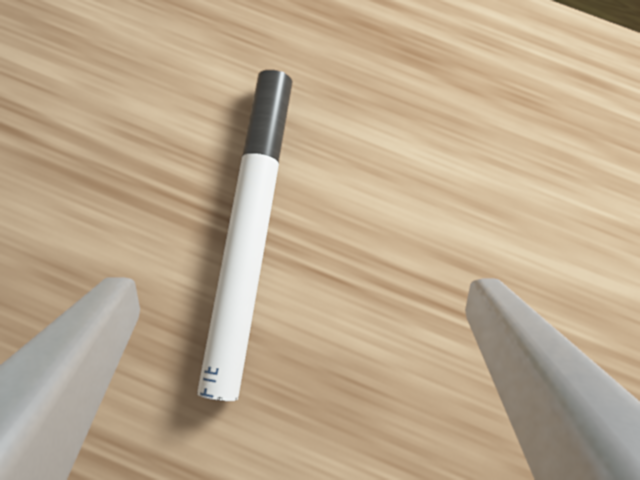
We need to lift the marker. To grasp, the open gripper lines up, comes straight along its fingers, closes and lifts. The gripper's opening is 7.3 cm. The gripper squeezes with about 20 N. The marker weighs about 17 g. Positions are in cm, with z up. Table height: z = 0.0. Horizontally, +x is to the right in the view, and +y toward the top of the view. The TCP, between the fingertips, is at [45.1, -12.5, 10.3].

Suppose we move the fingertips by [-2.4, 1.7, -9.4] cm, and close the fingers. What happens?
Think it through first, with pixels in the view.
Open fingertips: [159, 276] and [335, 277]
Their height above the table: 0.8 cm
Way in: clear.
The fingers overlap it by 1.5 cm from their tips.
Width at the pads: 1.5 cm
Once gripped, the pads press on it about 5° from head-on.
Weight: about 17 g
Center of mass: [248, 226]
The pads can hold that.
Answer: It's held firmly, and lifts cleanly.

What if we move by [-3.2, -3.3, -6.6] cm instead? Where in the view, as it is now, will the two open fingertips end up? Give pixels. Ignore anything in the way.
[99, 411] and [316, 410]

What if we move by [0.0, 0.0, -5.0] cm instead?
[189, 310] and [417, 311]

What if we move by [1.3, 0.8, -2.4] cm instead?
[216, 274] and [482, 275]
